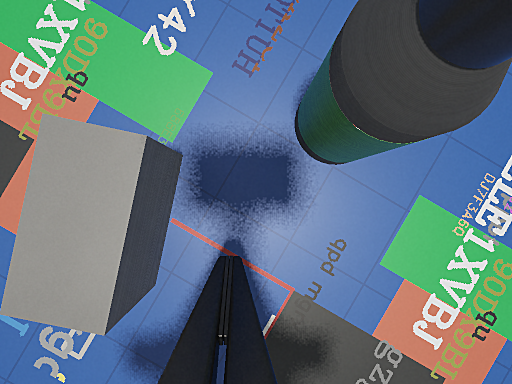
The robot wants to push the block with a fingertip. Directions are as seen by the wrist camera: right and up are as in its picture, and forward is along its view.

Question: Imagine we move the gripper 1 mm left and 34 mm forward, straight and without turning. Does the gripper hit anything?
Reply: No
